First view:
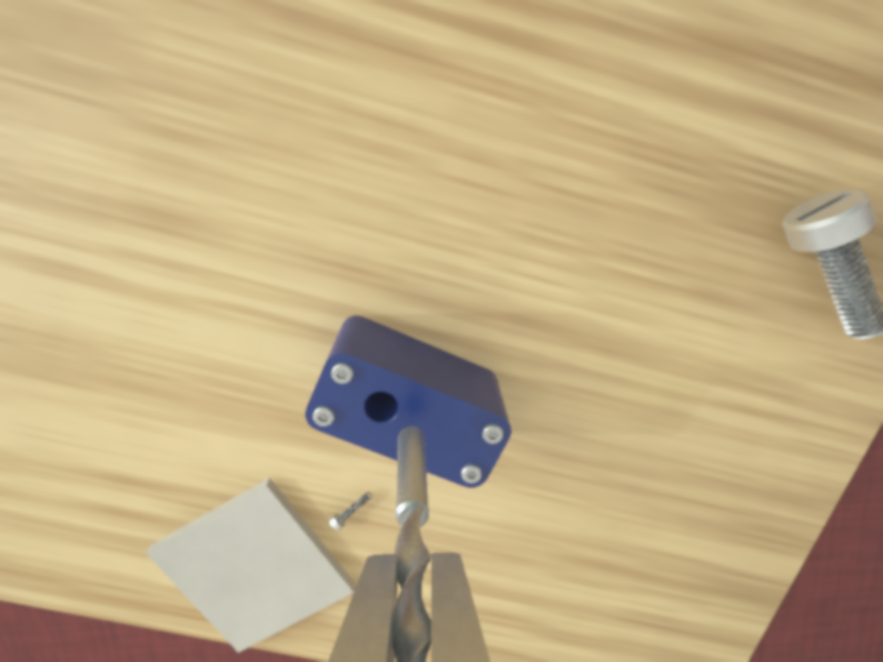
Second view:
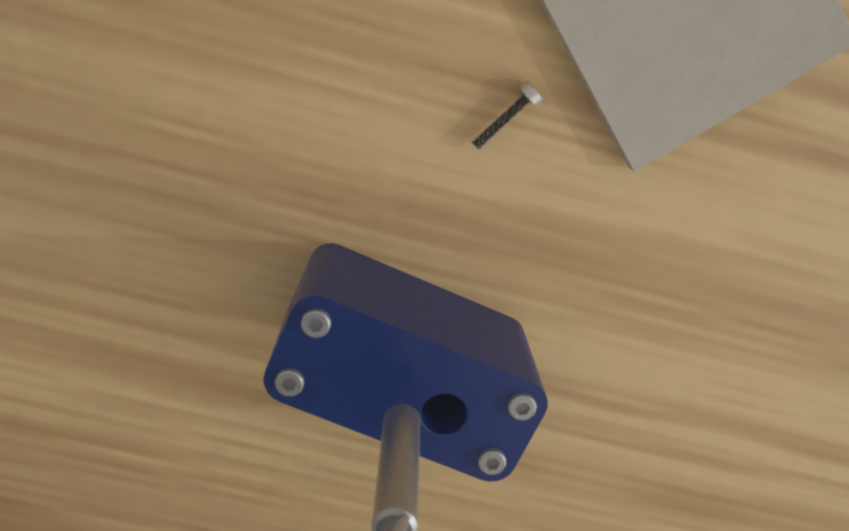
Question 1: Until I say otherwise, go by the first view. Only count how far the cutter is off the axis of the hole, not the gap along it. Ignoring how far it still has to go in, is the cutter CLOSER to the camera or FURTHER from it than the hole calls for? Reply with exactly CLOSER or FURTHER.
FURTHER

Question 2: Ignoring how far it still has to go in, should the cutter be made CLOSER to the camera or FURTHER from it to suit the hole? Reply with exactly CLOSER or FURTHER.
CLOSER

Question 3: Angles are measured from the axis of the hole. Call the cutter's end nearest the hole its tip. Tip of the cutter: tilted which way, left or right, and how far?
2° to the left

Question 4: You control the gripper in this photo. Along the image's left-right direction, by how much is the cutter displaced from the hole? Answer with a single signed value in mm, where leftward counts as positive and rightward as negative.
-9.2 mm

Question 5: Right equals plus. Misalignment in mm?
9.2 mm

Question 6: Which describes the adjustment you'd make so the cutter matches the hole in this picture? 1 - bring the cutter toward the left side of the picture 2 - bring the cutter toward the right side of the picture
1
